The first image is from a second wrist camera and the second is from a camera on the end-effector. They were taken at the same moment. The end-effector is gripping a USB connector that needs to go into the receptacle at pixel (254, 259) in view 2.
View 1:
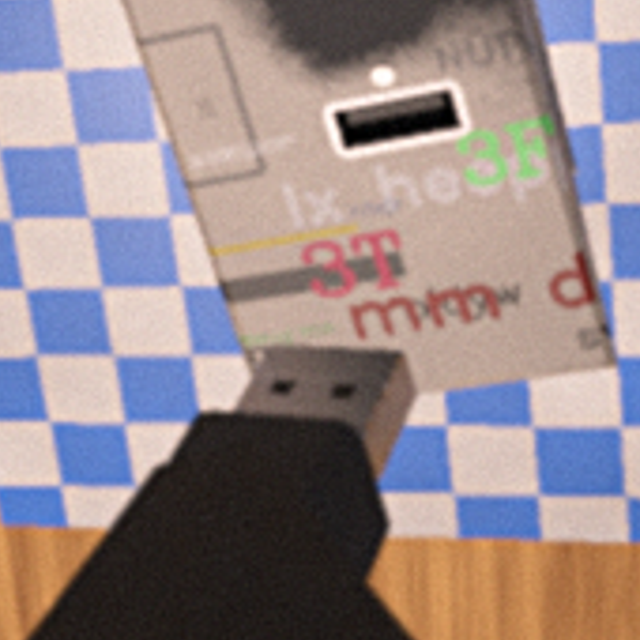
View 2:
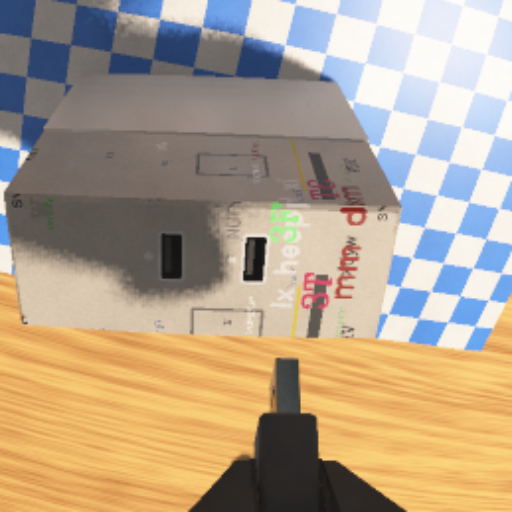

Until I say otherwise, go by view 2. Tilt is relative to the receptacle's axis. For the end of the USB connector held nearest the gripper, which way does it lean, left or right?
left
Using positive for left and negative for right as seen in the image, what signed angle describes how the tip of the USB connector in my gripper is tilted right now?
-4°
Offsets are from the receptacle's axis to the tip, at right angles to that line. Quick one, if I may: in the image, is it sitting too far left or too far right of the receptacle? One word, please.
right
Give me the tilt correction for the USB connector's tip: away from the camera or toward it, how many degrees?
Away from the camera, 17°
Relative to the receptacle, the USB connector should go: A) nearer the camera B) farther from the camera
A
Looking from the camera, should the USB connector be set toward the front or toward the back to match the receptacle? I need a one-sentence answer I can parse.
It should be set toward the front.
